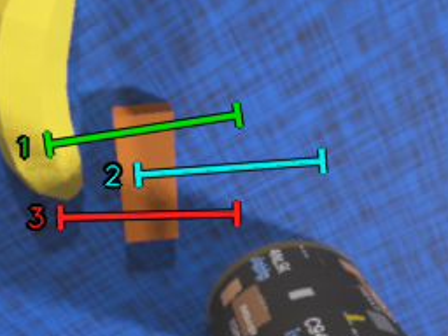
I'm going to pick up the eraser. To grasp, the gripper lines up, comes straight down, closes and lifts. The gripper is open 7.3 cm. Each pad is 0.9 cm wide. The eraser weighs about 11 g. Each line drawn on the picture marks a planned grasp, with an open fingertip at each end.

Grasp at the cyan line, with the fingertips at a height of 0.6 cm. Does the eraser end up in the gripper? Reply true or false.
false
